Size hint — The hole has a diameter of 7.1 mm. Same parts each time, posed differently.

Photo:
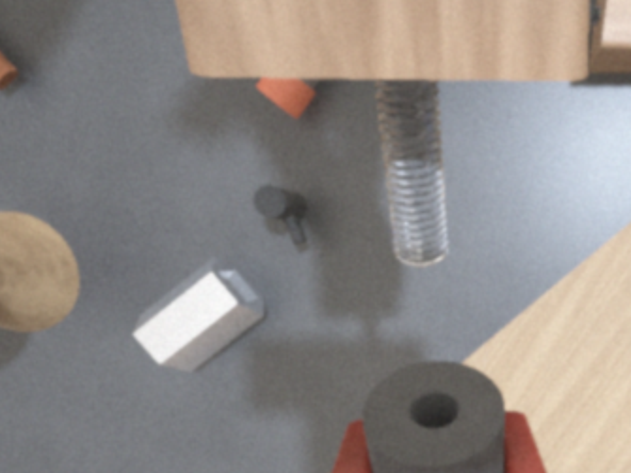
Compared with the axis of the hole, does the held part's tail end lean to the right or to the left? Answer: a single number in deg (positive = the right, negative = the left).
0

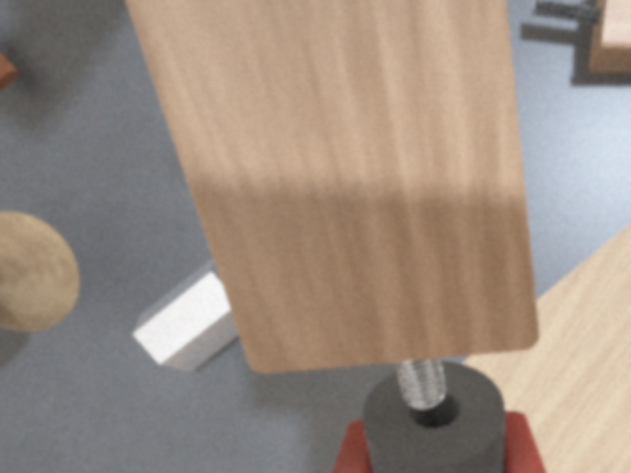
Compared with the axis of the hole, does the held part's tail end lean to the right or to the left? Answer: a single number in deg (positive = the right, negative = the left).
-3

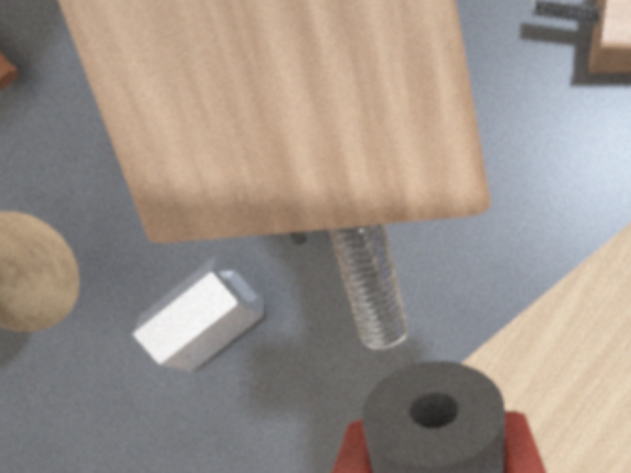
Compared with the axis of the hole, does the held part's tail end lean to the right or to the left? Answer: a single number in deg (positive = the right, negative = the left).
-4

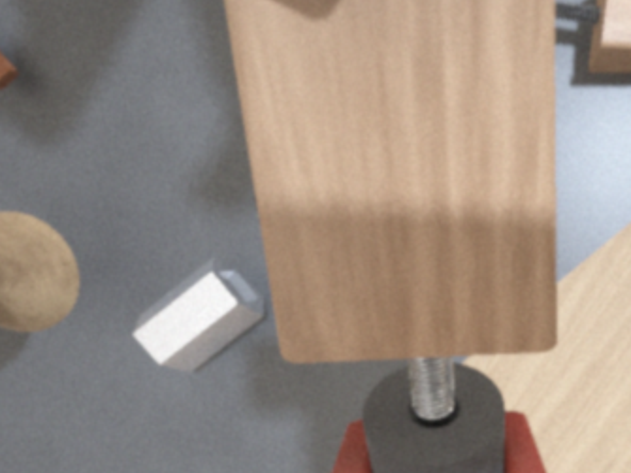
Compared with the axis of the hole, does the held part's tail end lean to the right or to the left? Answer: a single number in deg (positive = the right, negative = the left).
0

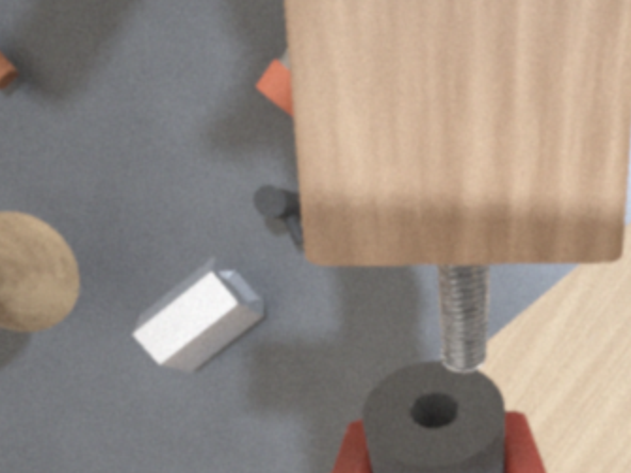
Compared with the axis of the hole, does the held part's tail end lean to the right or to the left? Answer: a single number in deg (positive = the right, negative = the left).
1

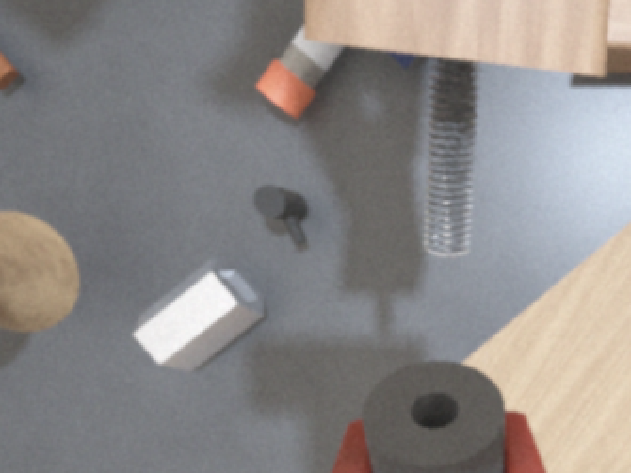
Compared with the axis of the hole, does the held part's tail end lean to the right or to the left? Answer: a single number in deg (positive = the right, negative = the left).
6

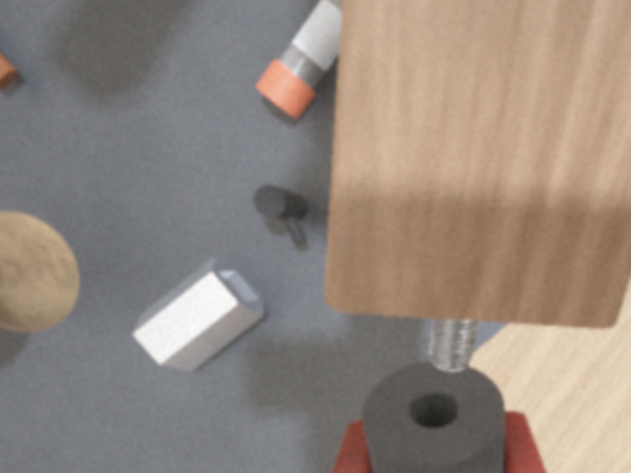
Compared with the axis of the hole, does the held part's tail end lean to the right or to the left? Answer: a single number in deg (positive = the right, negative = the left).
8

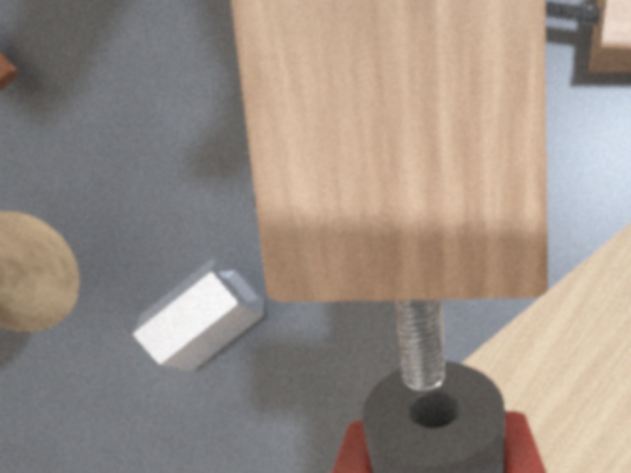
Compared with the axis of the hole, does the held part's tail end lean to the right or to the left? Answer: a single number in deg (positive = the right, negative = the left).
1
